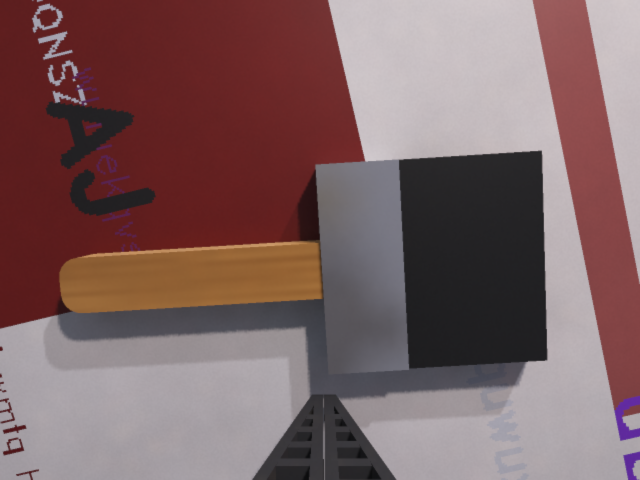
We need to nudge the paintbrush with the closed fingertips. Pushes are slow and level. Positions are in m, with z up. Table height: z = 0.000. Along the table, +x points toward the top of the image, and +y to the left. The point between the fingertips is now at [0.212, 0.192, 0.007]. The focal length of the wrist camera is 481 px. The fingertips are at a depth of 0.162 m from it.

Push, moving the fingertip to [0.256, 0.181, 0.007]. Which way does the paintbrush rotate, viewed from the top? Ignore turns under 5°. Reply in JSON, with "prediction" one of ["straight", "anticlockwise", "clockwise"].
{"prediction": "straight"}
